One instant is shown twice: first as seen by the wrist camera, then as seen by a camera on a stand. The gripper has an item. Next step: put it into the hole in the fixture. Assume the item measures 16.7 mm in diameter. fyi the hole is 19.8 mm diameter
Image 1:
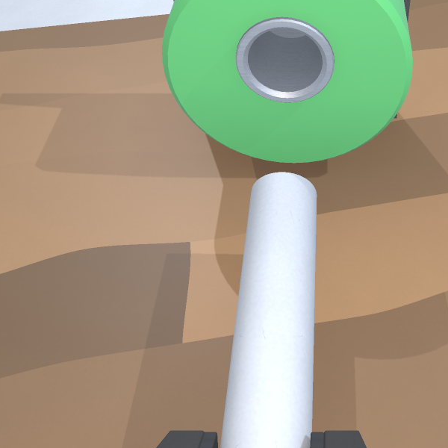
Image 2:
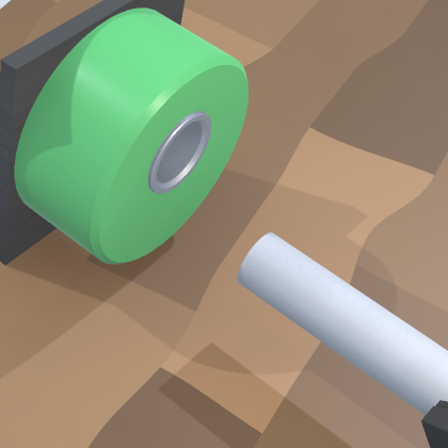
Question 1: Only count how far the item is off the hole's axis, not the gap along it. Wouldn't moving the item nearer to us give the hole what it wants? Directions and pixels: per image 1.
Yes

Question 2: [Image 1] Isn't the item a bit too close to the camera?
No
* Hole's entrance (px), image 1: (285,64)
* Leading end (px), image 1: (284,195)
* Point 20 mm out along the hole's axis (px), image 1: (280,113)
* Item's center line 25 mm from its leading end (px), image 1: (278,276)
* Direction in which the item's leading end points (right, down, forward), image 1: [0.00, -0.76, 0.65]
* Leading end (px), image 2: (255,258)
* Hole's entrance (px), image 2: (182,154)
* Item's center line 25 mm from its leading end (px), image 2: (330,309)
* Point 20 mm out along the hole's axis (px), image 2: (239,192)
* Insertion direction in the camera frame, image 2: [-0.74, -0.50, 0.45]
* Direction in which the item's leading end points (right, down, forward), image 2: [-0.74, -0.50, 0.45]
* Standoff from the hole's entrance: 29.5 mm
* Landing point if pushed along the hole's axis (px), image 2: (174,201)
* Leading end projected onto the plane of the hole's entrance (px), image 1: (289,119)

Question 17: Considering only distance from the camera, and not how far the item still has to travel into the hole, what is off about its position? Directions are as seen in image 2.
It is too far from the camera

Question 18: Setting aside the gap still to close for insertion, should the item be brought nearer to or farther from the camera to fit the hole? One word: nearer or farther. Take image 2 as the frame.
nearer
